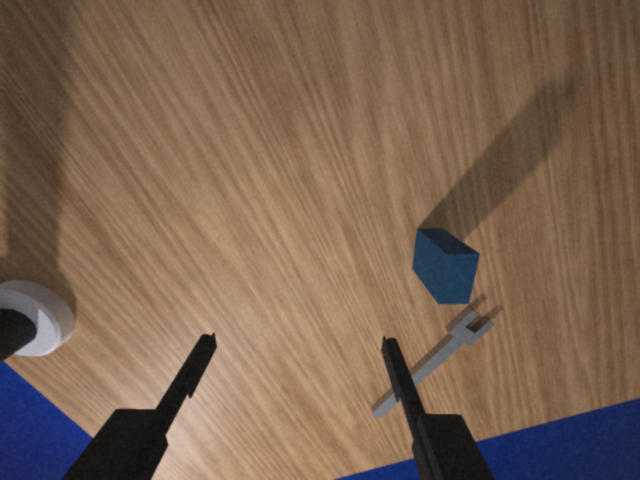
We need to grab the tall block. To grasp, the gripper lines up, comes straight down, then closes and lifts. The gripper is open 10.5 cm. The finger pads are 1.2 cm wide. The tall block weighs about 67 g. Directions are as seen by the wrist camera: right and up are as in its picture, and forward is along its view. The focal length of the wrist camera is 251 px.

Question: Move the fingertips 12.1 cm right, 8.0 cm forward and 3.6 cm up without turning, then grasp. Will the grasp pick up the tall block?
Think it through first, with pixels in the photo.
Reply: Open fingertips: [378, 268] and [487, 270]
Their height above the table: 2.6 cm
Way in: clear.
The fingers overlap it by 3.8 cm from their tips.
Width at the pads: 2.5 cm
Once gripped, the pads press on it head-on.
Weight: about 67 g
Center of mass: [440, 262], 1.0 cm horizontally from the middle of where it's gripped
The pads can hold that.
Answer: Yes.

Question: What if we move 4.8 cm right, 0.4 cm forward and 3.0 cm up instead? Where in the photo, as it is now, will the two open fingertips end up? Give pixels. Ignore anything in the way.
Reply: [293, 291] and [454, 295]

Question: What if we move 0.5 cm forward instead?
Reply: [219, 336] and [379, 339]
